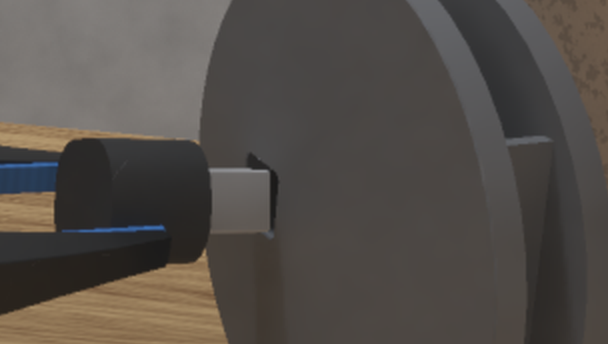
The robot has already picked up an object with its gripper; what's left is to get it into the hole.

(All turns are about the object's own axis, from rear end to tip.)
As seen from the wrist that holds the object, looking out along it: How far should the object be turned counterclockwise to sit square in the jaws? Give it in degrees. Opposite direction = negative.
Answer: -21

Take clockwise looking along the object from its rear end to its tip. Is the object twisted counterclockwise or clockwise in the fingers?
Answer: counterclockwise

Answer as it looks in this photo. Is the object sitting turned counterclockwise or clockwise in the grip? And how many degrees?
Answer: counterclockwise, 21°

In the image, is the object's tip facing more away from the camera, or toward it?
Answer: away
